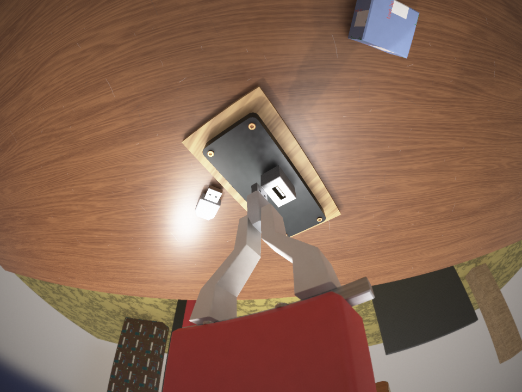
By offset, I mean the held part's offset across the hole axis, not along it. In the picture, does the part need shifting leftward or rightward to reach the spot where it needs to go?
It needs shifting rightward.

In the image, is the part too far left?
Yes

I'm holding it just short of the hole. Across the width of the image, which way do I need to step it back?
To the right.

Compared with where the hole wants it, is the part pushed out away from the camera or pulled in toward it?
Pulled in

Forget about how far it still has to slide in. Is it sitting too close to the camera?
Yes

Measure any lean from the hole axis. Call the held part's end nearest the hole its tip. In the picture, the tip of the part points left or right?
left

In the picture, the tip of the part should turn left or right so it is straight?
right
